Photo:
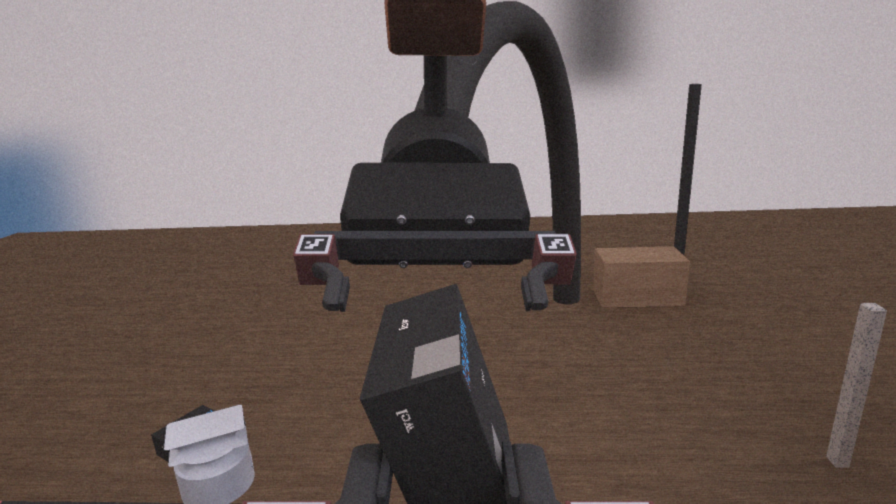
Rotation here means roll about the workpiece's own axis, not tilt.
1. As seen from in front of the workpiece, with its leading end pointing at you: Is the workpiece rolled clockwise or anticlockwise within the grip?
clockwise
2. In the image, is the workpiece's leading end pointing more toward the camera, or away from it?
away
